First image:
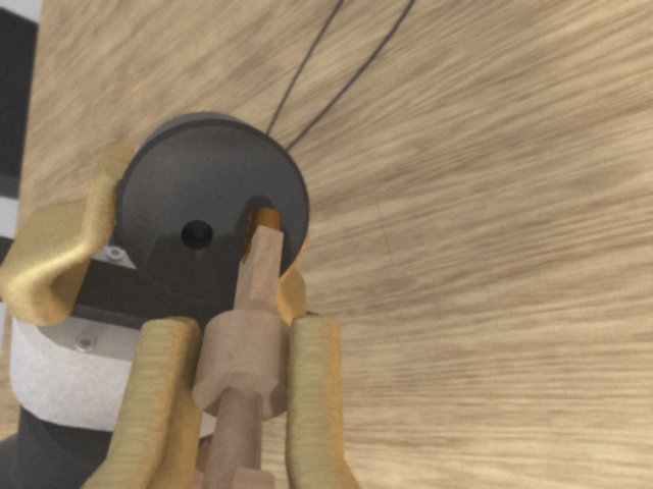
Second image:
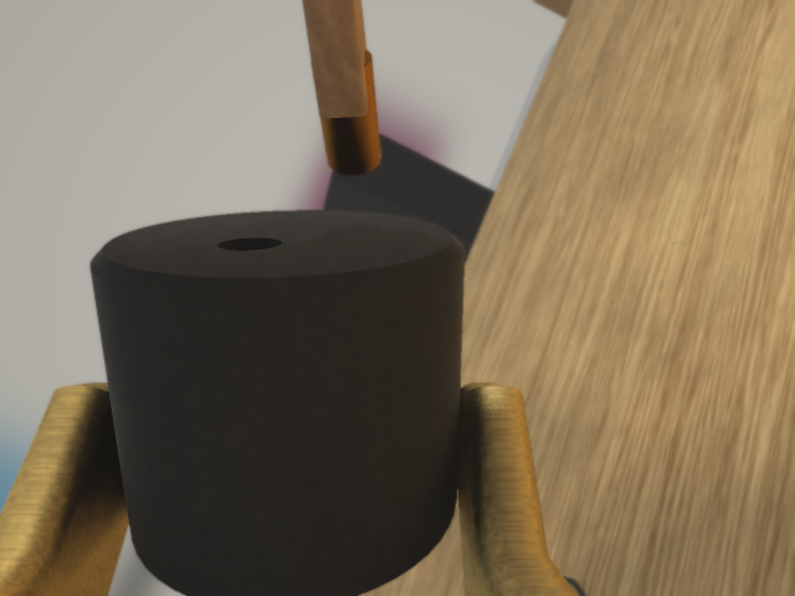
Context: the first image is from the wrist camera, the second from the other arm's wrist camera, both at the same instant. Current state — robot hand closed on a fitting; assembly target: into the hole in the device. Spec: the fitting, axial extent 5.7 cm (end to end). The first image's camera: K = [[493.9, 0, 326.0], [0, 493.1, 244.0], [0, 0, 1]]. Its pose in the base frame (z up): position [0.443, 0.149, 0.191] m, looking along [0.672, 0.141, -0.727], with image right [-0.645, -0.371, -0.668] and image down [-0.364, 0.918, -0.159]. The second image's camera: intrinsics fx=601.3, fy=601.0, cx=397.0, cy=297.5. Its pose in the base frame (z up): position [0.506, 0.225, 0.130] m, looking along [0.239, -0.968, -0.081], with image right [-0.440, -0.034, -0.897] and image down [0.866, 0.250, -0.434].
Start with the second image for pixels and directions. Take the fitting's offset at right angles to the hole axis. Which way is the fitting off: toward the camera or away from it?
Away from the camera, 6.7 mm.
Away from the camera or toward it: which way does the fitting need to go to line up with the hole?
toward
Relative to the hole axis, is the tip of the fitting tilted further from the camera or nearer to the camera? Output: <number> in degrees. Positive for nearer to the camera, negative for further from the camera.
-29
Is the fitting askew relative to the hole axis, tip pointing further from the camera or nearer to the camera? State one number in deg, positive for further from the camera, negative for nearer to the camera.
+29
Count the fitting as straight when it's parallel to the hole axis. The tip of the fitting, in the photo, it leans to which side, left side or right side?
right
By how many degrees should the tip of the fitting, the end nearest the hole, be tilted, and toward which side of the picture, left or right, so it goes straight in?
8° to the left
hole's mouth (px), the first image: [197, 235]
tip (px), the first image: [264, 218]
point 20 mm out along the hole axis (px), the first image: [201, 272]
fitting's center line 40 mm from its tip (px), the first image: [237, 436]
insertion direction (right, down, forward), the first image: [-0.27, -0.30, 0.92]
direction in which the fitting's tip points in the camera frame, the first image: [-0.01, -0.69, 0.73]
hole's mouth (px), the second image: [249, 243]
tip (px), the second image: [354, 160]
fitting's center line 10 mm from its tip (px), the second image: [342, 67]
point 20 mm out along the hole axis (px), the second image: [233, 11]
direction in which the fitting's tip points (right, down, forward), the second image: [0.06, 0.69, 0.72]
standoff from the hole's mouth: 7.1 mm
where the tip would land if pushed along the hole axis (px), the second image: [355, 228]
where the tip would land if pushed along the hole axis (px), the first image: [259, 209]
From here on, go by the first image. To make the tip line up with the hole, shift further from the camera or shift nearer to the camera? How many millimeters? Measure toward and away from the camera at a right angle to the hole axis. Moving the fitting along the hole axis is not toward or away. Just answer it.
further, 1.0 mm
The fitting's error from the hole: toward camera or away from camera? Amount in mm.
Toward camera, 1.0 mm.
